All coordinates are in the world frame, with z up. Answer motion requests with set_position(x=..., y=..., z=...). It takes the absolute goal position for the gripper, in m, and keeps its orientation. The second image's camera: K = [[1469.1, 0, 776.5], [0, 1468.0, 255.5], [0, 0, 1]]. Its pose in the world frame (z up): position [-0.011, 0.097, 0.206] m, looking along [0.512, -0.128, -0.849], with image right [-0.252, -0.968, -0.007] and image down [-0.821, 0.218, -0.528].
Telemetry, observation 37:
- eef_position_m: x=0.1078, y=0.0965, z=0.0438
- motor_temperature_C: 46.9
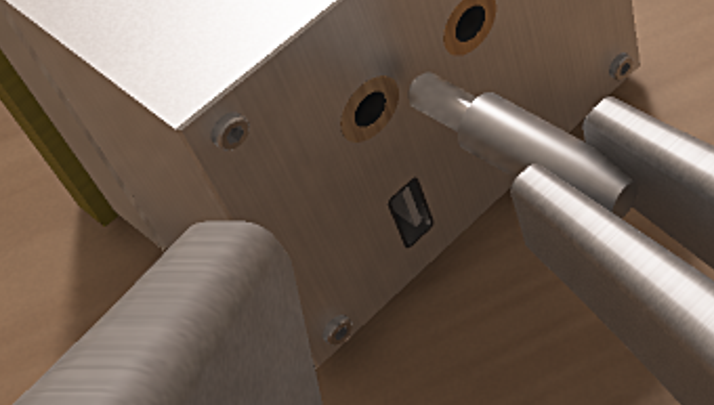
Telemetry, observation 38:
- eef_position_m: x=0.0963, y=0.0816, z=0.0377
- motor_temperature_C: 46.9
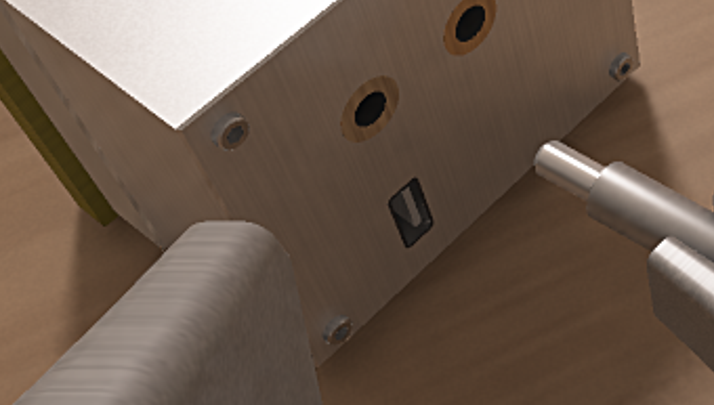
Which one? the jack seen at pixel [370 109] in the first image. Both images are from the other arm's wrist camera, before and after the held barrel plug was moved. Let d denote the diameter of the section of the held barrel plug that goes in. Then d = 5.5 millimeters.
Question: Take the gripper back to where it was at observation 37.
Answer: set_position(x=0.1078, y=0.0965, z=0.0438)

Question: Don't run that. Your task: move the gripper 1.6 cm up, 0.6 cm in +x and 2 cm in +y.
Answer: set_position(x=0.1023, y=0.1016, z=0.0537)

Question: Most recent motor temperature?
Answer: 46.9 C
